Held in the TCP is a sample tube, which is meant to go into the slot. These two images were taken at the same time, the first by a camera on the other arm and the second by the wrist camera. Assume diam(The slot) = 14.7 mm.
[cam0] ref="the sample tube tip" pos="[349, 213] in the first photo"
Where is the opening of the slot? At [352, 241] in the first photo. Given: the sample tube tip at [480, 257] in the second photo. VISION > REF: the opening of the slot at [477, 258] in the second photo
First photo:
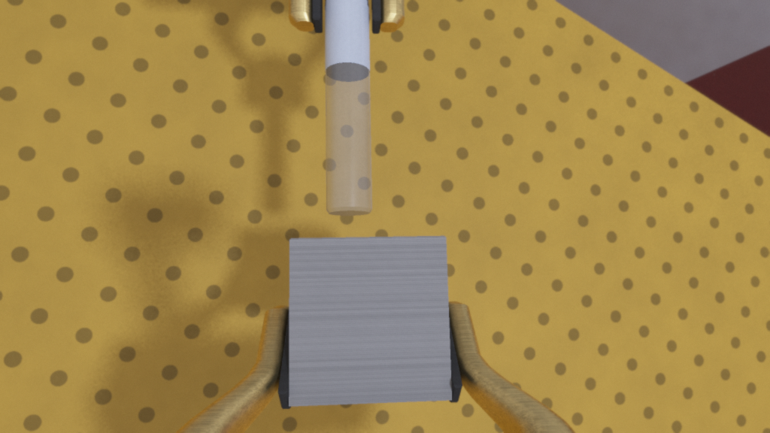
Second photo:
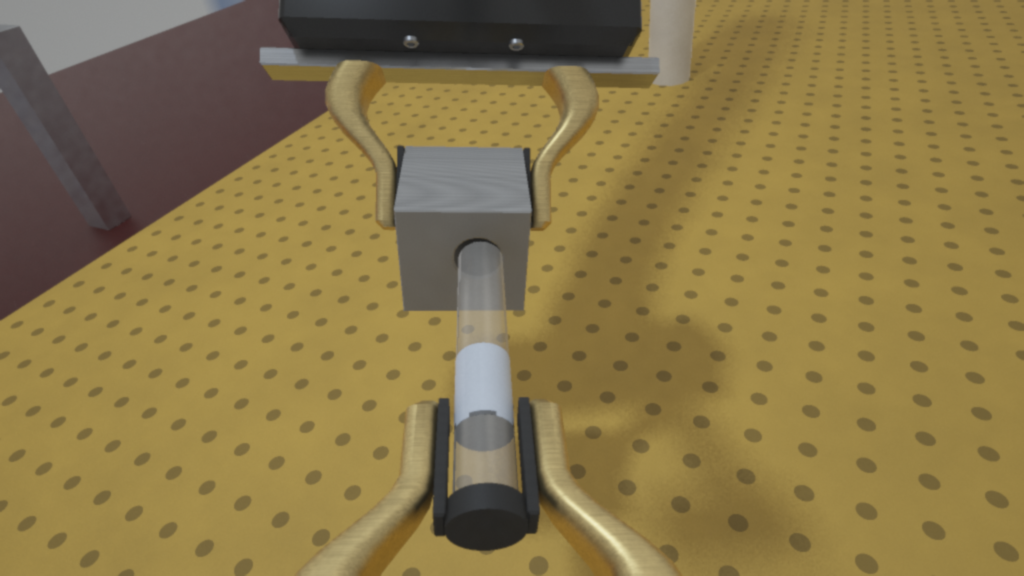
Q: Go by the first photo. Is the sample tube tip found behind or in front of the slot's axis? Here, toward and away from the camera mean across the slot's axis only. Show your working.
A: The first photo: tip at [349, 213], slot at [352, 241]
The second photo: tip at [480, 257], slot at [477, 258]
Let g be the gap along the axis, d the offset away from the first photo's camera, and s the offset to the right in the first photo
s ≈ -0.8 mm
In the first photo it looks 7.8 mm out along the axis: 1.0 g - 0.06 d = 7.8
In the second photo it looks -0.3 mm out along the axis: 0.6 g + 0.8 d = -0.3
Solving: g = 7.4 mm, d = -6.0 mm
Answer: in front
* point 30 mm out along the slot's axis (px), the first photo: [351, 140]
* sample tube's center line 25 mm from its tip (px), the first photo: [348, 126]
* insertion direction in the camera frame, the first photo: [0.02, 0.99, -0.11]
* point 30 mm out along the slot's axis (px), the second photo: [478, 326]
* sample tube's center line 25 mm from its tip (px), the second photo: [481, 316]
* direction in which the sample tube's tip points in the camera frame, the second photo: [-0.05, -0.64, 0.77]
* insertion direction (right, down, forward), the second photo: [-0.05, -0.64, 0.77]
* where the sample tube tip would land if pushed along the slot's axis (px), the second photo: [480, 243]
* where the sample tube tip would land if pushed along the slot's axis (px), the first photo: [349, 239]

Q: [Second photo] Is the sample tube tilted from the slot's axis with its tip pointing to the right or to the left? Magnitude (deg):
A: 0°

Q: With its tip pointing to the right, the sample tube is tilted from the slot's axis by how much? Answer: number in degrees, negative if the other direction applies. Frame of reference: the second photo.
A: 0
